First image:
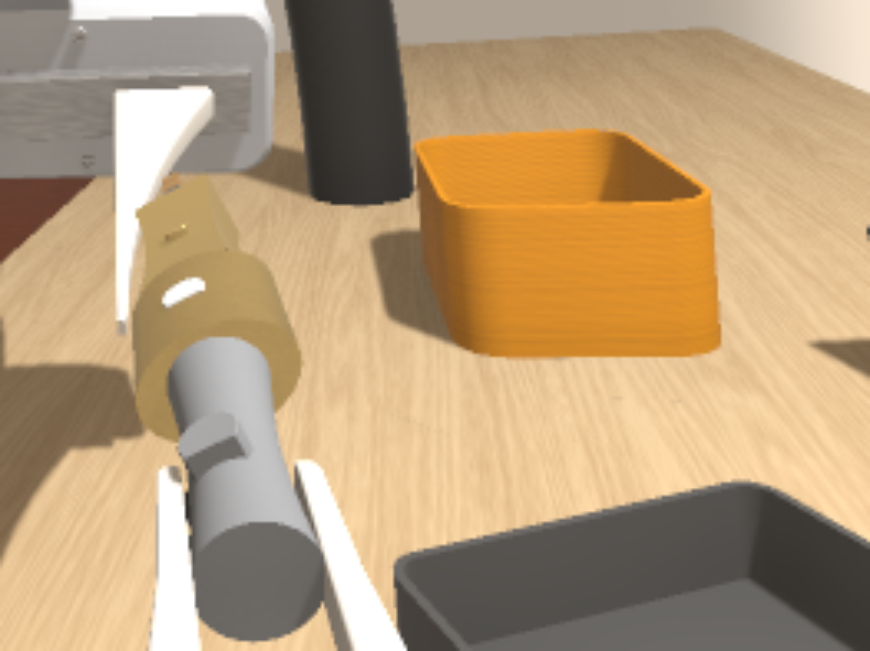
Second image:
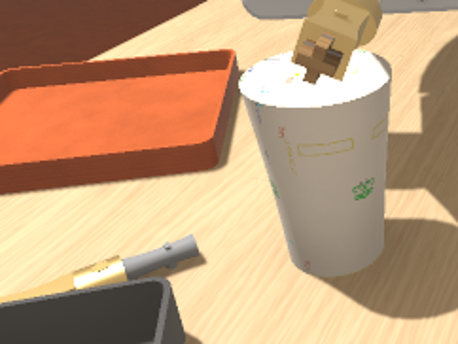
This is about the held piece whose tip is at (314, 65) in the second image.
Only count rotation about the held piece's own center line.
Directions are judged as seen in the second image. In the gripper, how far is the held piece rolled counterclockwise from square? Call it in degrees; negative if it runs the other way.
-25
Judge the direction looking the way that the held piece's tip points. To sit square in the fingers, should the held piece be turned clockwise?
yes
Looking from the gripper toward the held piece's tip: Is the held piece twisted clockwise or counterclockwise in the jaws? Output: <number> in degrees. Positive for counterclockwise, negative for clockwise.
+25
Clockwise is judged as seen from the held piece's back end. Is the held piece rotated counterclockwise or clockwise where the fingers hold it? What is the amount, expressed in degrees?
counterclockwise, 25°
